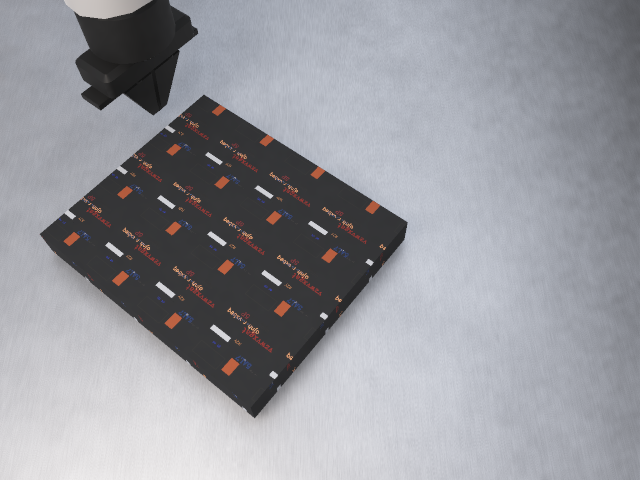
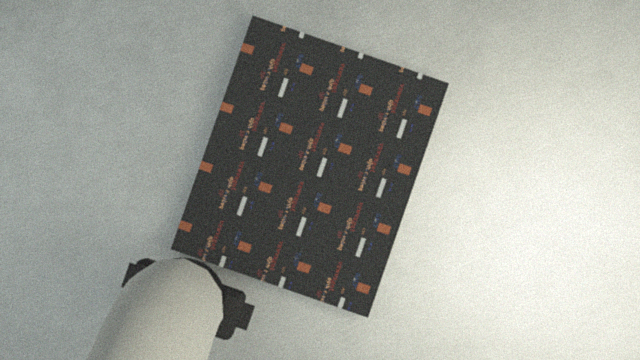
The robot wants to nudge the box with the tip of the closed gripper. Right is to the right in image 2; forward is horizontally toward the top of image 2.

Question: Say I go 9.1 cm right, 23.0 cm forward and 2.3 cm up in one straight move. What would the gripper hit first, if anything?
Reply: The box
